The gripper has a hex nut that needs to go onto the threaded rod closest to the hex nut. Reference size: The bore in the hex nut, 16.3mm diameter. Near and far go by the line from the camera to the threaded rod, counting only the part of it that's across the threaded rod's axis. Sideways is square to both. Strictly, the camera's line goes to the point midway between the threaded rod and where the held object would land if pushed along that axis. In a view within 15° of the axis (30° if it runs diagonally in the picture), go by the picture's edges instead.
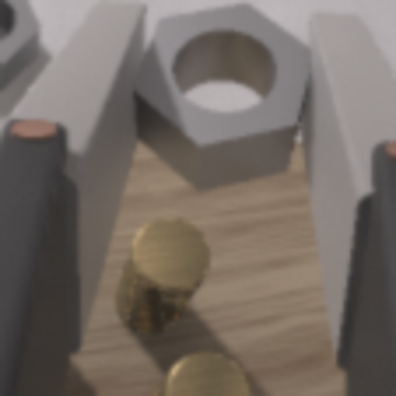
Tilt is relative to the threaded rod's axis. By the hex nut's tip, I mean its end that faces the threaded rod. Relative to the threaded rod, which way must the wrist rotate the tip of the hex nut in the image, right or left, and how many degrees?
Left, 11.6 degrees

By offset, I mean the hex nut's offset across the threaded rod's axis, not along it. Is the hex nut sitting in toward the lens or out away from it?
out

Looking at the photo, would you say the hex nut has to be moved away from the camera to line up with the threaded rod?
No

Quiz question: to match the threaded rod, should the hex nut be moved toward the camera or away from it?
Toward it
